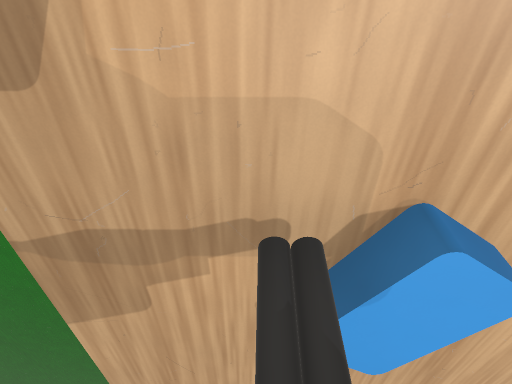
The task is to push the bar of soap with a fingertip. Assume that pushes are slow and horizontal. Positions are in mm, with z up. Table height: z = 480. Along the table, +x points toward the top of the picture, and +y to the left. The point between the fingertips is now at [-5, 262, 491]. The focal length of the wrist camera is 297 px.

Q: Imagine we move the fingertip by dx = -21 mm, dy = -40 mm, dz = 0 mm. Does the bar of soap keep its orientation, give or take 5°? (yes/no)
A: no
